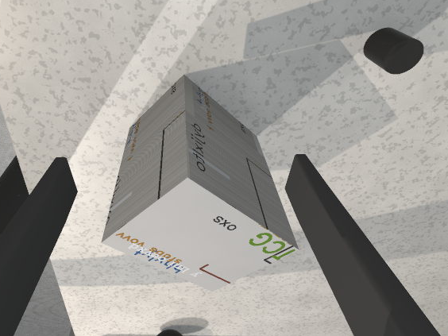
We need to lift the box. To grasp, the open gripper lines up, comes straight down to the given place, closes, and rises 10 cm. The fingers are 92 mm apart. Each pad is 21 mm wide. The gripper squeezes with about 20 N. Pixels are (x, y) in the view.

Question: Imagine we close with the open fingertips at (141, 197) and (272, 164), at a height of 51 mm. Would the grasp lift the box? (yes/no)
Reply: yes
